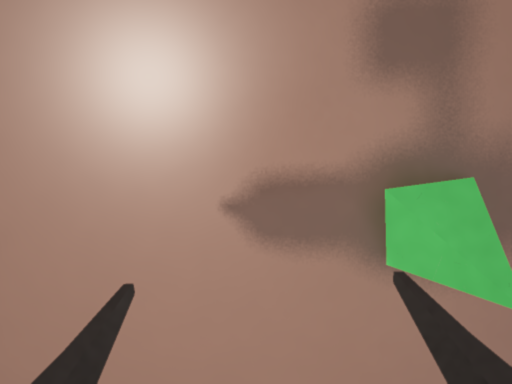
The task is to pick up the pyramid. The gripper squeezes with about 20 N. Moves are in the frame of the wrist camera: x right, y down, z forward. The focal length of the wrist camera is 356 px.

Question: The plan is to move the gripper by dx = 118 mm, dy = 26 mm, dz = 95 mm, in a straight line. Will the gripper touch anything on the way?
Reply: Yes.

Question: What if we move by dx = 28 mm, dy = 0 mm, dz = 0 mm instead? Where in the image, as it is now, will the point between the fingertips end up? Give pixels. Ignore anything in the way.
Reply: (340, 281)

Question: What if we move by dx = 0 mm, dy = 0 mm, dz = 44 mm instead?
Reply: (261, 259)
